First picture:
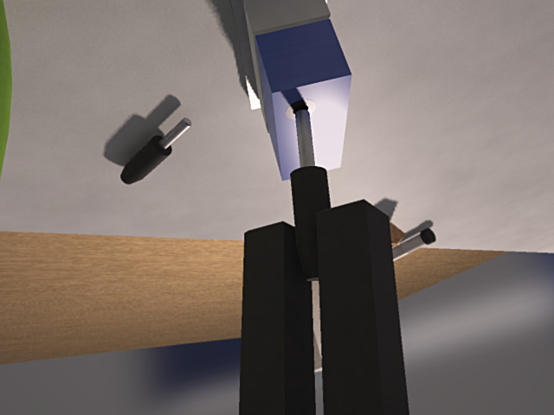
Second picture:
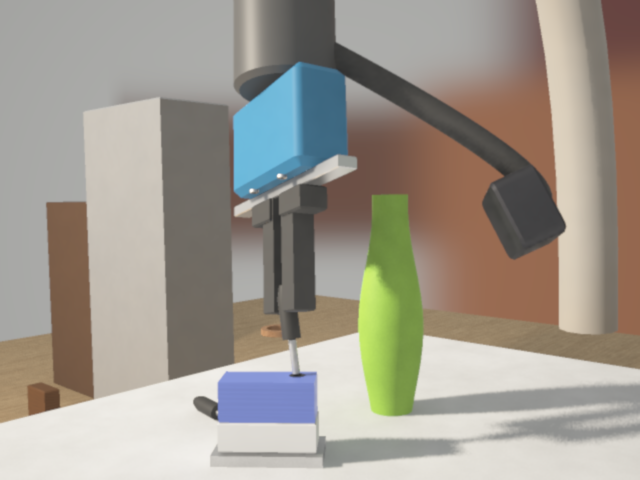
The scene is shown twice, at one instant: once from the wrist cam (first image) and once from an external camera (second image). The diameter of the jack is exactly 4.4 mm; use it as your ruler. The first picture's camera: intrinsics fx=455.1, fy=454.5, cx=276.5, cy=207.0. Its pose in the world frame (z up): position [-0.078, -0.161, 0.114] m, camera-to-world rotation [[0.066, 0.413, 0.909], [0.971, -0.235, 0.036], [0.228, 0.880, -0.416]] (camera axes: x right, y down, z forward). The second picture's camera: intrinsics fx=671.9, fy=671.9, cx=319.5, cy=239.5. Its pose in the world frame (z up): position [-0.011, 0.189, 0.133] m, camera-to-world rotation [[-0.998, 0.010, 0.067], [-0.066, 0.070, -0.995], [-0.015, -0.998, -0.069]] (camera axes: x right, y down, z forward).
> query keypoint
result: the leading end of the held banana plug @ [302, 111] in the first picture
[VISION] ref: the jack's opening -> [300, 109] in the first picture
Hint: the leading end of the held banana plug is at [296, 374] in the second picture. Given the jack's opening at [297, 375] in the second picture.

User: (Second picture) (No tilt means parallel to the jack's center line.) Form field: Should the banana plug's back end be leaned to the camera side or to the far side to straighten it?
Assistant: The back end should be leaned 10.1° to the camera side.
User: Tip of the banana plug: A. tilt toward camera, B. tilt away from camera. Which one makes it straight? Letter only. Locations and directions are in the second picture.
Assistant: B
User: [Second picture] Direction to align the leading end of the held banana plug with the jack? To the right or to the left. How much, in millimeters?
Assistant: right, 0.5 mm
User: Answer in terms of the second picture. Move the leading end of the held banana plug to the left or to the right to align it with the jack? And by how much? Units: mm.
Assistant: right, 0.5 mm
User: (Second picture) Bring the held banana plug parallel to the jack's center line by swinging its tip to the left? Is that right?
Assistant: yes
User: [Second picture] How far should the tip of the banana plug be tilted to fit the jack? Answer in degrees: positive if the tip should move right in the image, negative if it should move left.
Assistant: -6.4°
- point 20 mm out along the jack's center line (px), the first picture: [320, 172]
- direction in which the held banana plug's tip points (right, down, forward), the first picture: [-0.08, -0.95, 0.30]
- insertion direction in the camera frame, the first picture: [-0.23, -0.88, 0.42]
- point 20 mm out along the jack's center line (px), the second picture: [296, 336]
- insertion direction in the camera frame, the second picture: [0.01, 1.00, 0.07]
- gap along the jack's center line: 0.4 mm
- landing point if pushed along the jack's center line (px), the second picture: [296, 375]
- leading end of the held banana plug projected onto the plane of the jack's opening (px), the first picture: [301, 110]
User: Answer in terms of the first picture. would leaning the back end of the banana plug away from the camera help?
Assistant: no
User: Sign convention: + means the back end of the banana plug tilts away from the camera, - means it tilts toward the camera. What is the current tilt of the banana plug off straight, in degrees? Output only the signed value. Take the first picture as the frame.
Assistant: +5.8
